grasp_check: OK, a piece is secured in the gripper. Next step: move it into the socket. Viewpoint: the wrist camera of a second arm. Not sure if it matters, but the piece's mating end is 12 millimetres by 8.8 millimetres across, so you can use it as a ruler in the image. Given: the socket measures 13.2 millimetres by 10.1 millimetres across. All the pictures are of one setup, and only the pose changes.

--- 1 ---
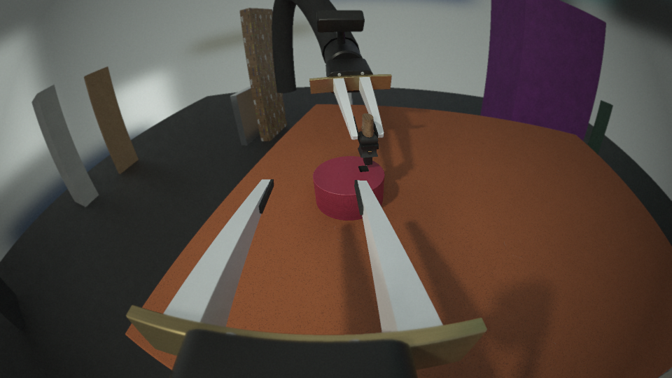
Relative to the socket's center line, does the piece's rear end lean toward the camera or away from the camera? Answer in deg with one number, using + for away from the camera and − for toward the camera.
0
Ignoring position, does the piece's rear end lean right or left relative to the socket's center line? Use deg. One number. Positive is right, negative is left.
0
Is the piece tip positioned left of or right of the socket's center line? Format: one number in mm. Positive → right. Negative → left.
4.7
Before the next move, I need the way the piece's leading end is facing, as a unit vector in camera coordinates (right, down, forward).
[0.06, 0.81, 0.58]

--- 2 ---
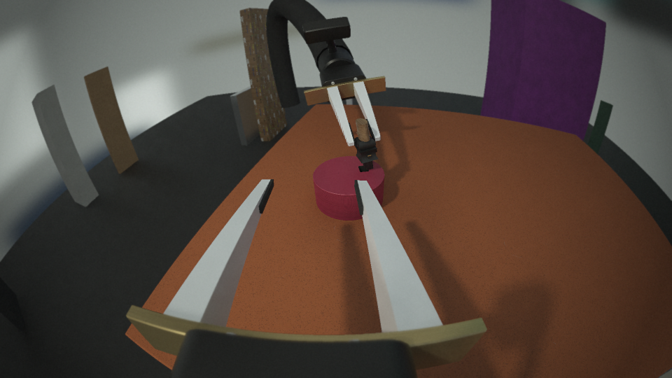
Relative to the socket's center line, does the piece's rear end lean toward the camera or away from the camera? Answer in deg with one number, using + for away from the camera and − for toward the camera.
1
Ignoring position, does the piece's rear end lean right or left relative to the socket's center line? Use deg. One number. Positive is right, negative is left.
-8
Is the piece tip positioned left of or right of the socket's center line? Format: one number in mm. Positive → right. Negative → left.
5.5
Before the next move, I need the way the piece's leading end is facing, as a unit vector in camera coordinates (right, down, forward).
[0.19, 0.82, 0.55]

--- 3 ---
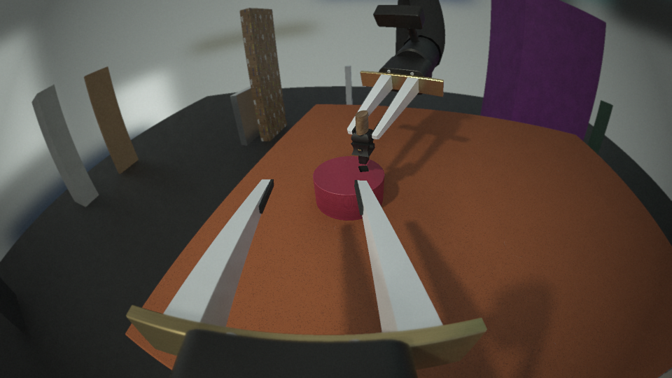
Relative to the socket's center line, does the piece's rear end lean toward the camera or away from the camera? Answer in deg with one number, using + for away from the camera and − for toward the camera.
-1
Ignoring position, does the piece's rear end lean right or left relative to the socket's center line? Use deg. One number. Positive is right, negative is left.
-2
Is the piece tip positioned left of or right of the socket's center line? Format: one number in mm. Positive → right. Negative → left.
0.6
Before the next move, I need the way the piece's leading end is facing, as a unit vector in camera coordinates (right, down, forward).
[0.10, 0.80, 0.59]

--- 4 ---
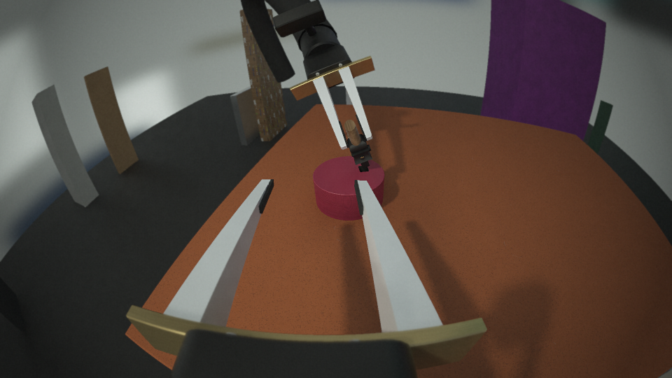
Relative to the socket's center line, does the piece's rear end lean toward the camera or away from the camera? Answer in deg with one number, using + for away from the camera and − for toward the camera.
-12
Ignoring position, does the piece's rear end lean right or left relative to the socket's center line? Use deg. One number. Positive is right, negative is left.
-16
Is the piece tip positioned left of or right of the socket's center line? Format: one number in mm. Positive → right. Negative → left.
1.9
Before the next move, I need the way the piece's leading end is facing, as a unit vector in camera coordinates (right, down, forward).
[0.35, 0.64, 0.68]

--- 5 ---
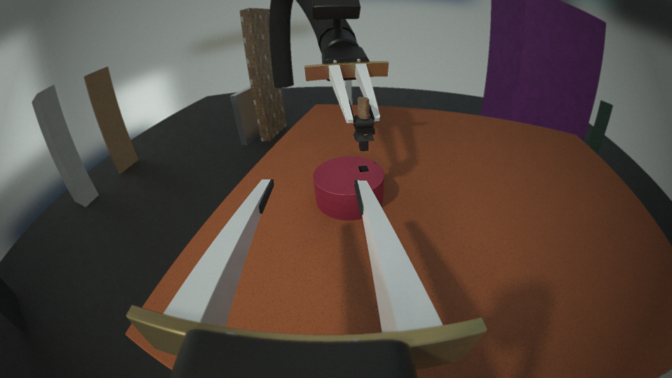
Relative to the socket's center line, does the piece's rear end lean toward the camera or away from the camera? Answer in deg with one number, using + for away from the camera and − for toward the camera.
5
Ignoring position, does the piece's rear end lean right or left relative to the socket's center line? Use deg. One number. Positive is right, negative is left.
0
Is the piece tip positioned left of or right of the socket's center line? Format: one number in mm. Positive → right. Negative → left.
0.0
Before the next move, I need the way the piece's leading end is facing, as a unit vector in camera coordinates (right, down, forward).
[0.04, 0.86, 0.51]
